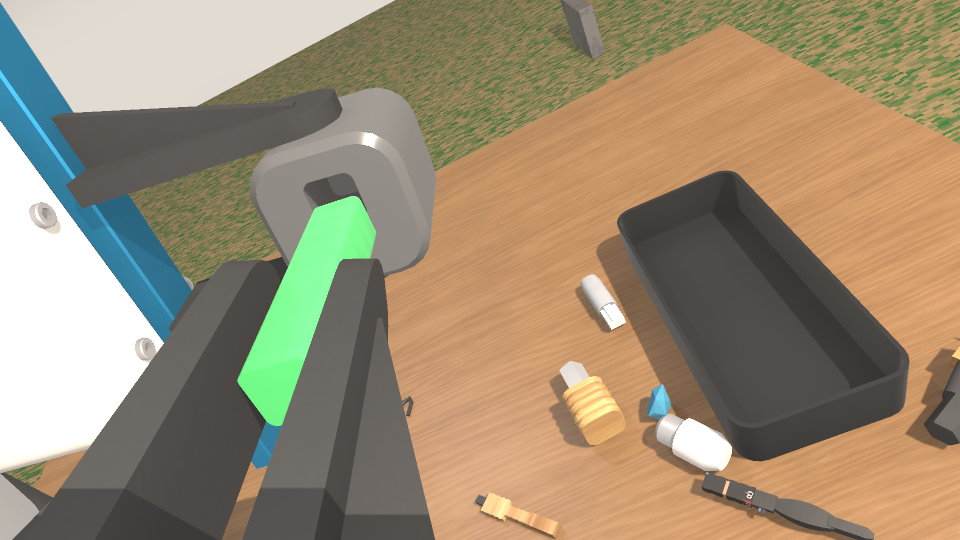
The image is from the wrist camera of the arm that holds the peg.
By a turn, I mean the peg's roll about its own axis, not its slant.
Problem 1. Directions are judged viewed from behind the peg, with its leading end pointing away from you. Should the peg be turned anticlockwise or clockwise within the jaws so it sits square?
clockwise
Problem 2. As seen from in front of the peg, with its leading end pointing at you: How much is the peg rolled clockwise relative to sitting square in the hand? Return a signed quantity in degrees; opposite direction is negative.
18
